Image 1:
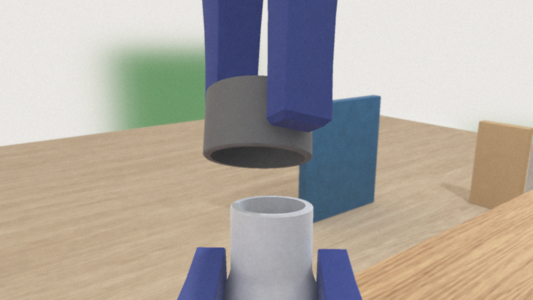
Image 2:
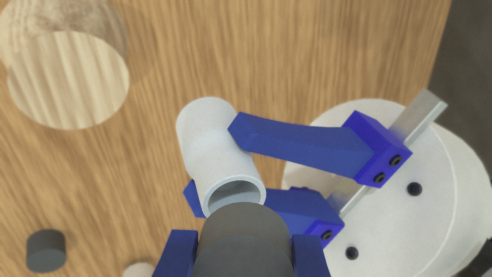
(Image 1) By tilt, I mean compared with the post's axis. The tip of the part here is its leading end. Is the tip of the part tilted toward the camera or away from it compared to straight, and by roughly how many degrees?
Toward the camera, 21.0°
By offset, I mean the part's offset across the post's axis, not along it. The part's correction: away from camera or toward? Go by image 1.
Away from the camera.
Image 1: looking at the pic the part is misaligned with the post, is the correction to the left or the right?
to the right
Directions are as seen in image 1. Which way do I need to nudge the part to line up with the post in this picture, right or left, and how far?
Right, 2.7 mm
